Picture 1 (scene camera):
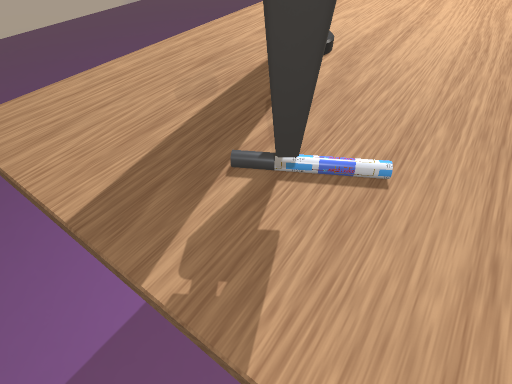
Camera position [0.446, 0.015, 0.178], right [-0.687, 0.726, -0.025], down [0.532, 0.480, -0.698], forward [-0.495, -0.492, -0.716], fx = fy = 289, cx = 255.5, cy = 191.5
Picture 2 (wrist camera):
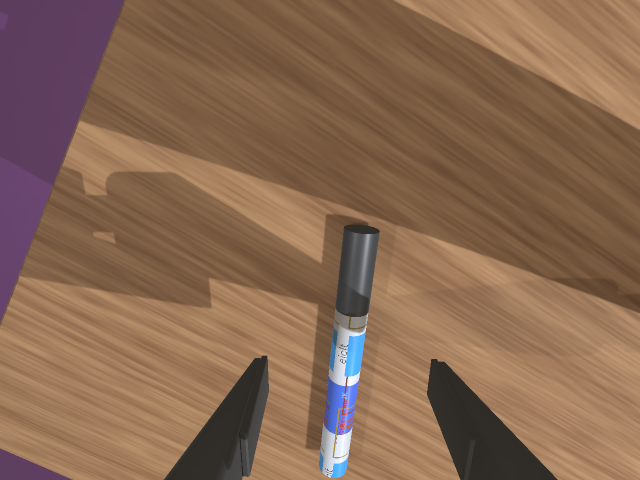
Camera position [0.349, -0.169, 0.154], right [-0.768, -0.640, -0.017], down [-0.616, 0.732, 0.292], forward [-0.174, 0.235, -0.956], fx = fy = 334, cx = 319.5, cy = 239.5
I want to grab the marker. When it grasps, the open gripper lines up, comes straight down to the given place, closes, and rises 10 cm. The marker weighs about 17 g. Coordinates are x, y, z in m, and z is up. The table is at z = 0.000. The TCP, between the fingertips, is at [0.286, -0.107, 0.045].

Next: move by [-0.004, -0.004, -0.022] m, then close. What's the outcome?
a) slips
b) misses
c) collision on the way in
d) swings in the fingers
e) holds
b

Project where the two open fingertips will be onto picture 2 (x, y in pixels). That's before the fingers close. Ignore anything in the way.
[289, 339] and [427, 342]

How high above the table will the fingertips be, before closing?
0.023 m
